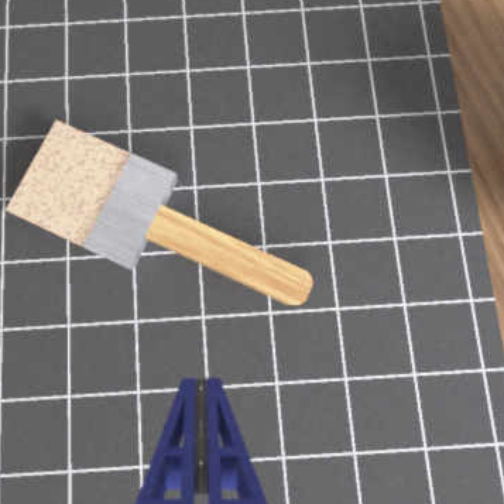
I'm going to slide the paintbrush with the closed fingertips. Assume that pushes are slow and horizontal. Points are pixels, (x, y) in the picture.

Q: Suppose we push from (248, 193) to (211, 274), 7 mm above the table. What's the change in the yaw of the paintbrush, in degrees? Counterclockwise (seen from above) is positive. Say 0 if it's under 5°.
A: -21
